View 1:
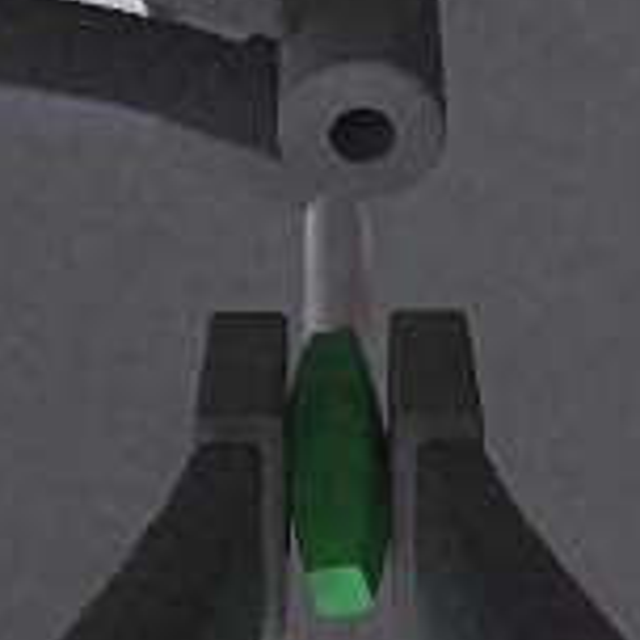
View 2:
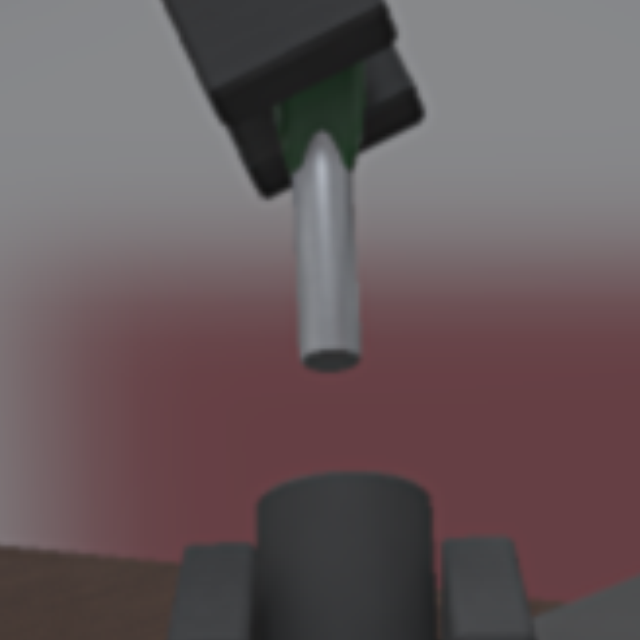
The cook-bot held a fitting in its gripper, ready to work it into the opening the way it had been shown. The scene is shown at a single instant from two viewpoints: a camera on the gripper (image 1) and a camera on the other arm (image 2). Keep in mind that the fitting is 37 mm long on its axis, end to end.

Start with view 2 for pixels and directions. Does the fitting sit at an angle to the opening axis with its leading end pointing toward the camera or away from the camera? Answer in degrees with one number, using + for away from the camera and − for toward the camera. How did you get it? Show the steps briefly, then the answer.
Leading end at (331, 361)
20 mm back along its center line: (319, 115)
If it were straight, that would be at (319, 115)
The difference has a component of 0.0 px toward the camera
At about 6.84 px/mm, that's 0.0 / 6.84 = 0.0 mm
Its rear end leans asin(0.0 / 20) = 0° that way
Final answer: 0
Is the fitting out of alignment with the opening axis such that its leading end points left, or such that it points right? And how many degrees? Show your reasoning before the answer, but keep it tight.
Leading end at (331, 361)
20 mm back along its center line: (319, 115)
If it were straight, that would be at (319, 115)
The difference has a component of 0.0 px left
At about 13.19 px/mm, that's 0.0 / 13.19 = 0.0 mm
Its rear end leans asin(0.0 / 20) = 0° that way
Final answer: 0°
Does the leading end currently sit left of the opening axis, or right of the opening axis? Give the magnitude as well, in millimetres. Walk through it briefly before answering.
Leading end at (331, 361), opening at (343, 500)
Gap along the axis ≈ 10.1 mm
Pushed straight in, it lands at (336, 490)
Its miss has a component of 6.1 px left
Scale that way ≈ 13.8 px/mm
Offset = 6.1 / 13.8 = 0.4 mm
Final answer: left, 0.4 mm
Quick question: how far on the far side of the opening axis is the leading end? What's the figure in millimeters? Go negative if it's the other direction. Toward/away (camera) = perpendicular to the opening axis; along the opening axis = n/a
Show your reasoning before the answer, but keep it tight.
View 2: leading end at (331, 361), opening at (343, 500)
View 1: leading end at (336, 217), opening at (362, 135)
Let g be the gap along the axis, d the offset away from view 2's camera, and s the offset to the right in view 2
s ≈ -0.4 mm
In view 2 it looks 10.1 mm out along the axis: 0.94 g - 0.34 d = 10.1
In view 1 it looks -2.0 mm across the axis (right is positive): 0.98 d + 0.18 s = -2.0
Solving: g = 10.0 mm, d = -2.0 mm
Final answer: -2.0
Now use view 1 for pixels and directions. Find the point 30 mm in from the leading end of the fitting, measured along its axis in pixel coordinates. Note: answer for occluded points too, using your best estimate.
(339, 513)
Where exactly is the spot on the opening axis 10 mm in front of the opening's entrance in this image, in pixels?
(364, 217)
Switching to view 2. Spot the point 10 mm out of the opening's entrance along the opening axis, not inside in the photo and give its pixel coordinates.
(337, 372)
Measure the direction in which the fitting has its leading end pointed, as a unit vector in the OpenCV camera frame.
[0.05, 0.96, -0.27]
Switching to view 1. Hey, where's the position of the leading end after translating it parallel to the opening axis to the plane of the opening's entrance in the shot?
(336, 135)
